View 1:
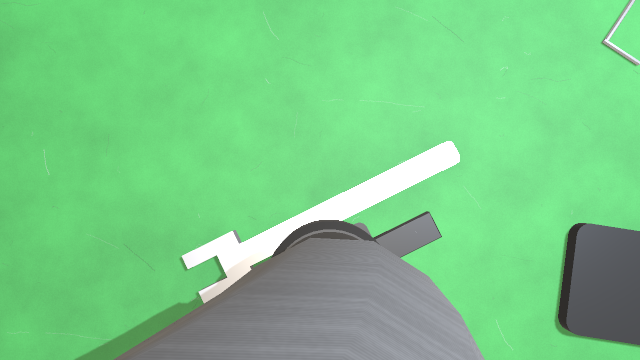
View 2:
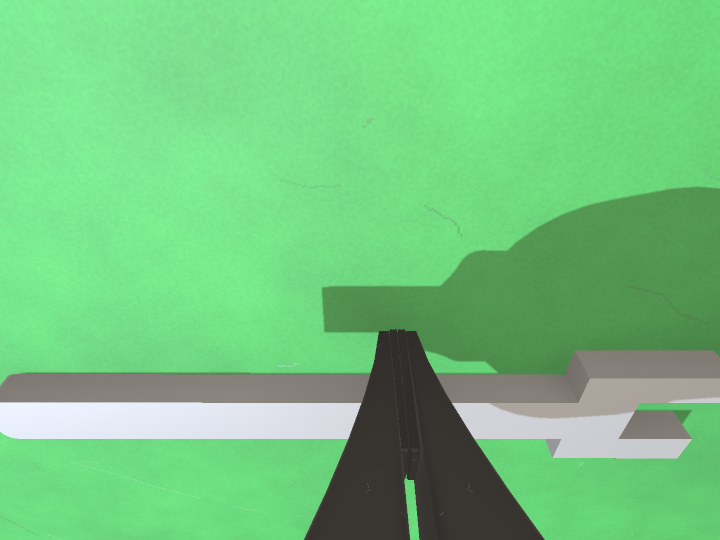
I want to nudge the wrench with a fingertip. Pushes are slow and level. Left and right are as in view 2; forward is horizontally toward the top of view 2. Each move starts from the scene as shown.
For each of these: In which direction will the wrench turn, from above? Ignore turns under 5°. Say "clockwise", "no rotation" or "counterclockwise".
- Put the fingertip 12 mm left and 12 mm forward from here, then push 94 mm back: counterclockwise
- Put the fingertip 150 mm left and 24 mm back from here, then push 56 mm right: no rotation
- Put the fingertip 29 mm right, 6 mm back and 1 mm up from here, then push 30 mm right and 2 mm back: no rotation
